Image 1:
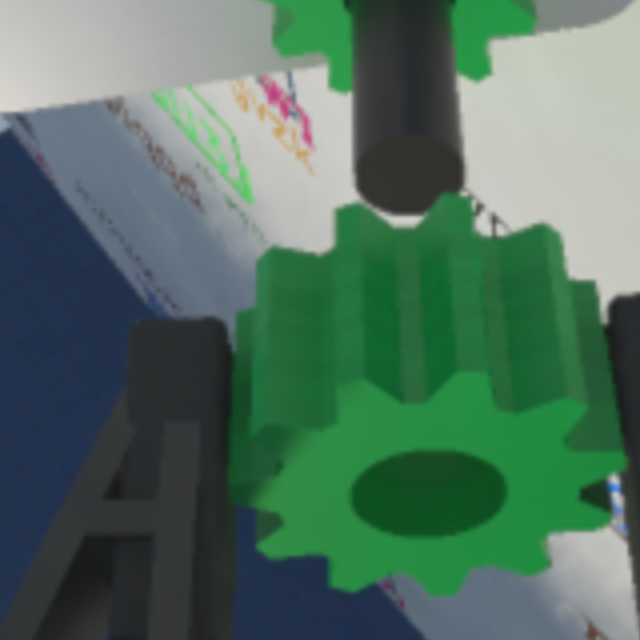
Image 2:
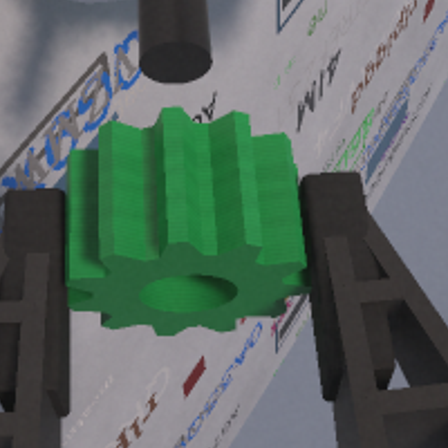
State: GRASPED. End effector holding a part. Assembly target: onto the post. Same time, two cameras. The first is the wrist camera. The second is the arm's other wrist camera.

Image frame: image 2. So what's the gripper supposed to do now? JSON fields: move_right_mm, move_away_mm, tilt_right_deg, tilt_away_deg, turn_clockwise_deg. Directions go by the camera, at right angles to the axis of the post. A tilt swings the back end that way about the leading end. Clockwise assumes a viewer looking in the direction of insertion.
{"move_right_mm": 0.0, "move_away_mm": 0.2, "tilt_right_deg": 0, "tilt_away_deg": 0, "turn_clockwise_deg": 0}
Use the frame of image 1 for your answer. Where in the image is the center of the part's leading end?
(418, 322)
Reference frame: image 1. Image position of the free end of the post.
(409, 176)
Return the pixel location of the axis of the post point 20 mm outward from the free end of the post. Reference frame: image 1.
(418, 331)
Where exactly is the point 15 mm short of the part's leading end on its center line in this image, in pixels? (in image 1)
(426, 456)
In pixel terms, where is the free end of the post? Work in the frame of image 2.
(175, 63)
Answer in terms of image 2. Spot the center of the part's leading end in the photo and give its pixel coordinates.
(181, 169)
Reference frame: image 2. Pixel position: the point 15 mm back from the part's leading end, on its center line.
(187, 266)
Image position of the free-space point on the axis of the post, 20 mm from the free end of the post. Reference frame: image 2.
(182, 178)
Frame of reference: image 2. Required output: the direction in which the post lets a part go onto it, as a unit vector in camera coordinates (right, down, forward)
[-0.07, -0.79, 0.61]
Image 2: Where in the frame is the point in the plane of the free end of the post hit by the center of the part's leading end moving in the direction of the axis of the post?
(175, 62)
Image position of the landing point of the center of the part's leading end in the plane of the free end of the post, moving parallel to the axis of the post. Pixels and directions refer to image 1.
(410, 178)
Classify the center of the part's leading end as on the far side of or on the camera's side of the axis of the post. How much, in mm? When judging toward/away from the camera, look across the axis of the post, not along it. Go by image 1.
Far side, 0.2 mm
